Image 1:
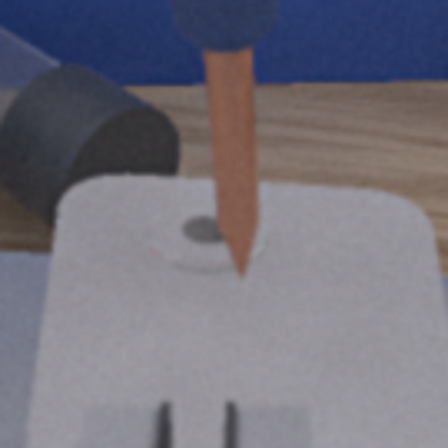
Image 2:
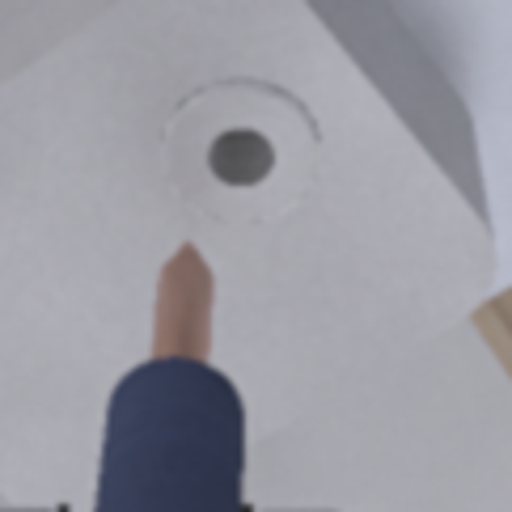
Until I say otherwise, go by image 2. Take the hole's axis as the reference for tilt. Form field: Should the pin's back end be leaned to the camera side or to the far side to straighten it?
The back end should be leaned 8° to the far side.
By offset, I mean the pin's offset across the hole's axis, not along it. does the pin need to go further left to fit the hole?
no
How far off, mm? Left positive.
4.1 mm
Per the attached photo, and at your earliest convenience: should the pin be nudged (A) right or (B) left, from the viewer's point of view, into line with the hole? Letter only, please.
A
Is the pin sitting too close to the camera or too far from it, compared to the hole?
Too far
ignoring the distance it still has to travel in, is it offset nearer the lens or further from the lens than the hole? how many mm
further from the lens, 7.7 mm
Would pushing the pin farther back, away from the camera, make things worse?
Yes
